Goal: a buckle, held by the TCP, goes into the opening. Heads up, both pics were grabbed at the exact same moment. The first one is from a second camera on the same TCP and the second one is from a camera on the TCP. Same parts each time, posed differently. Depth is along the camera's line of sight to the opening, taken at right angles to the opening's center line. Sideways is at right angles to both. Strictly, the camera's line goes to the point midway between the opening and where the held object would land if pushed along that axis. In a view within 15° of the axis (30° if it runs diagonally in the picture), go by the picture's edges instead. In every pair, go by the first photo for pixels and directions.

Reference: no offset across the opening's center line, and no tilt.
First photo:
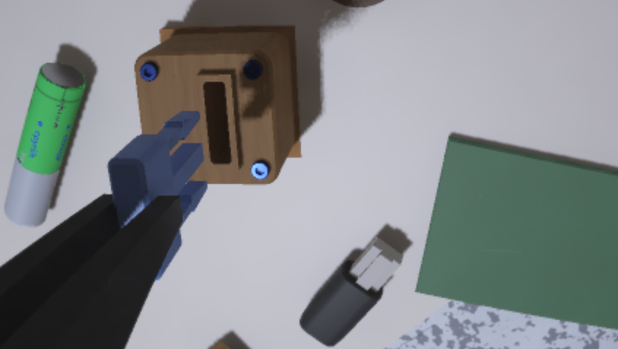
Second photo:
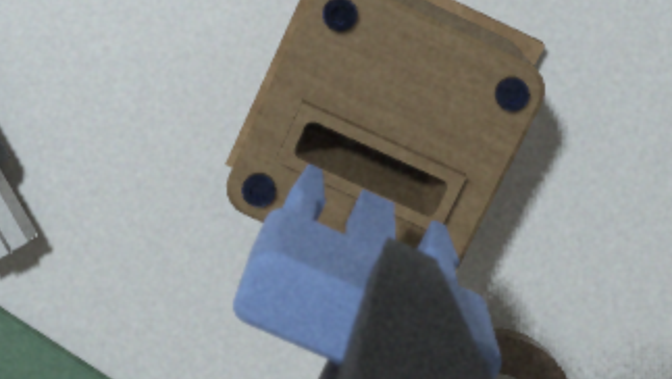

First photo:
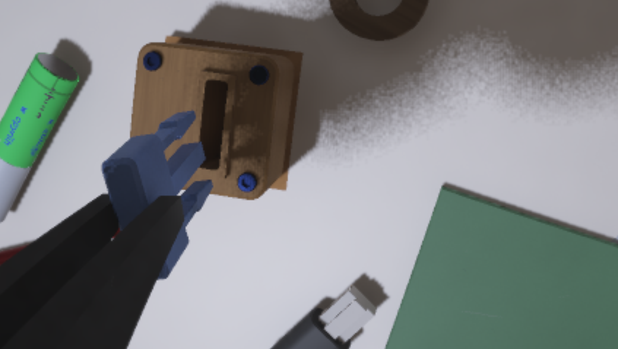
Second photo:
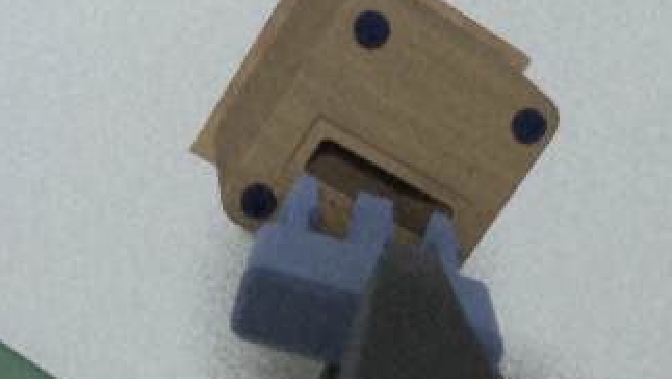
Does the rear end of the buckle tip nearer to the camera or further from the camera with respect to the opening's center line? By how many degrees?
Further, 6°
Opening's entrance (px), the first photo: (212, 125)

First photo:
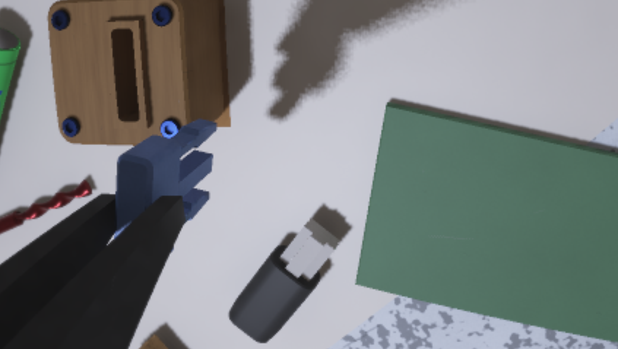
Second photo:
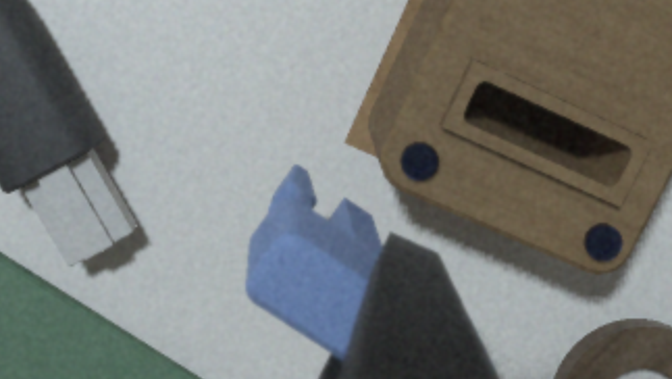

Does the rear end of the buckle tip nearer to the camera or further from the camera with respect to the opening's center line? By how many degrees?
0°
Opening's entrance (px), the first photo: (125, 75)

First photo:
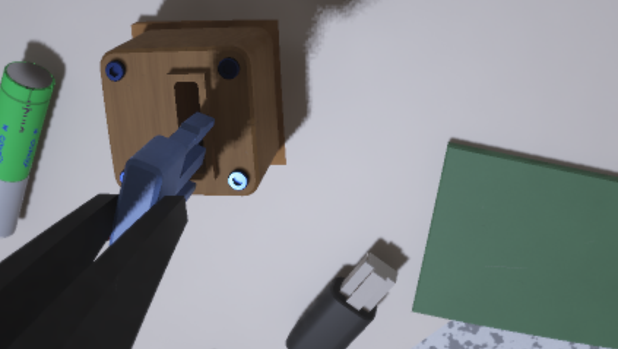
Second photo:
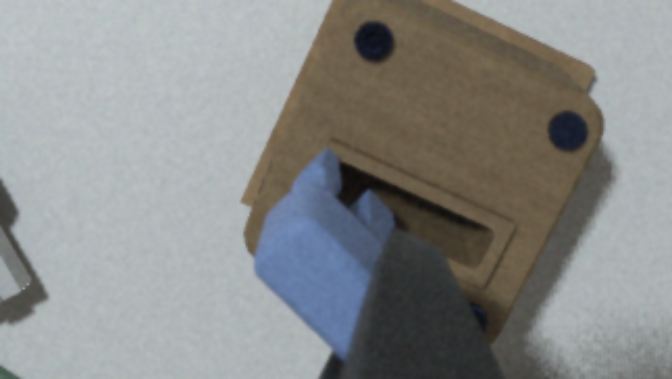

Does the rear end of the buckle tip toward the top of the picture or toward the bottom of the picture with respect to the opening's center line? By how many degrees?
0°
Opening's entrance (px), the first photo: (190, 128)
